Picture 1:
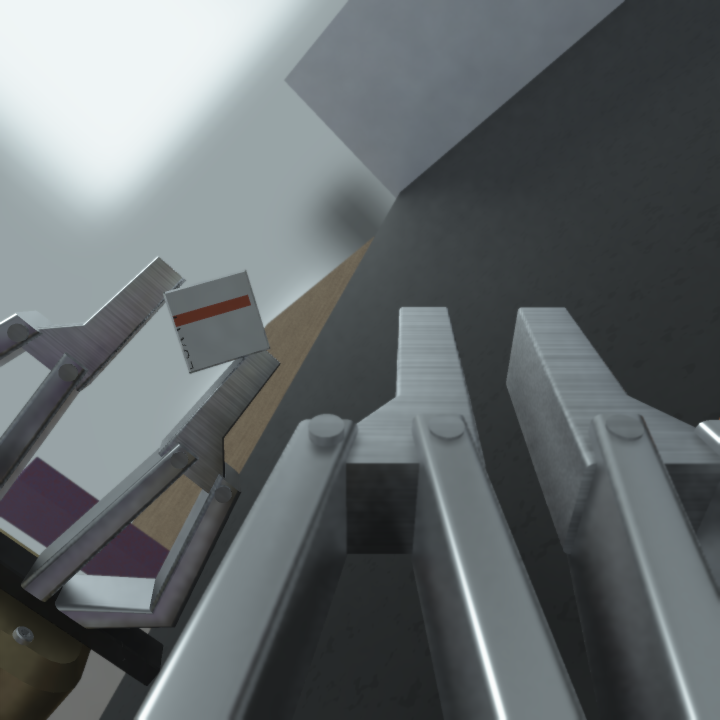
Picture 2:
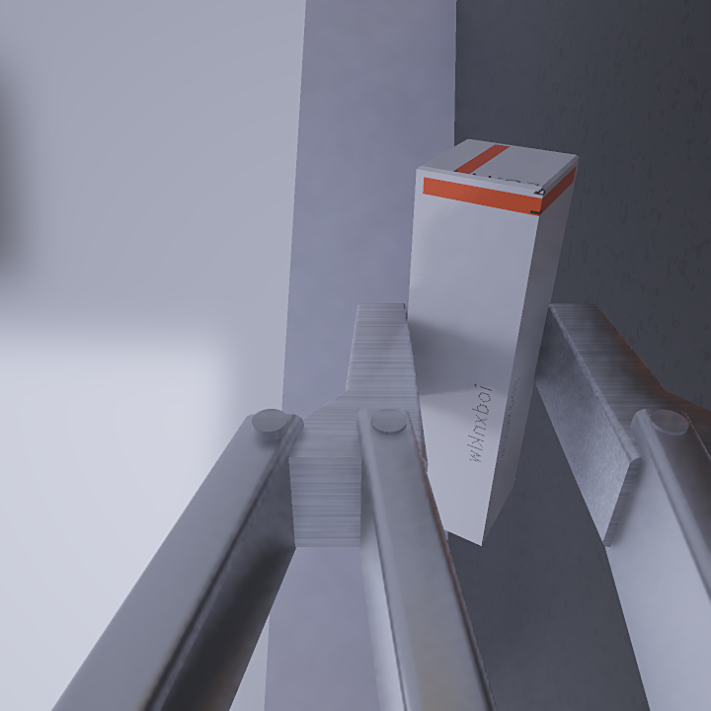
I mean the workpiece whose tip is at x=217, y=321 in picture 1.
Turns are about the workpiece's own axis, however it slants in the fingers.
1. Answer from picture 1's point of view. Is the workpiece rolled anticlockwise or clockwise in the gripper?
clockwise
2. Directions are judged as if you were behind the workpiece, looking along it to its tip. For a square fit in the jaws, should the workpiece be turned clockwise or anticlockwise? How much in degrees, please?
31.3° clockwise
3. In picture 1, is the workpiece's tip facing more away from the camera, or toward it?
toward
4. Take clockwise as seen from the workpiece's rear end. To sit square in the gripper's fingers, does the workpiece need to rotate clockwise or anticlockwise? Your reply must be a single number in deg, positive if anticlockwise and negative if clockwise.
-31.3
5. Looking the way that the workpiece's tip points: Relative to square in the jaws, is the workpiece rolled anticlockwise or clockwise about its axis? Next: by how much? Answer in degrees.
31.3° anticlockwise
